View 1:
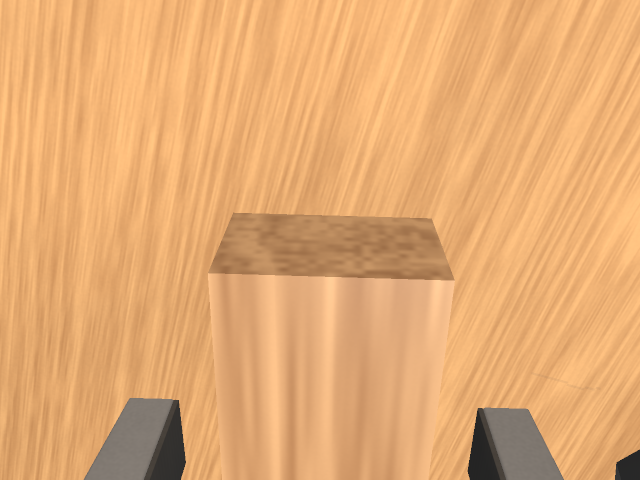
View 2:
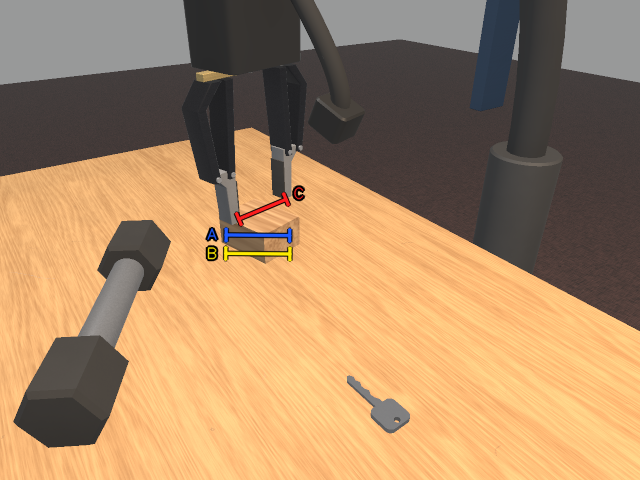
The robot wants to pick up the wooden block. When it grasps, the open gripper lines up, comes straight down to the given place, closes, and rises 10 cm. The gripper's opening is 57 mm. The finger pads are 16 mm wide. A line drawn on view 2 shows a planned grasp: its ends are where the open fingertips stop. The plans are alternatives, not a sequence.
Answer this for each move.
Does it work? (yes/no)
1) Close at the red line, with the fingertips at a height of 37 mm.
no
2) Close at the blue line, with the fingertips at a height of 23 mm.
no
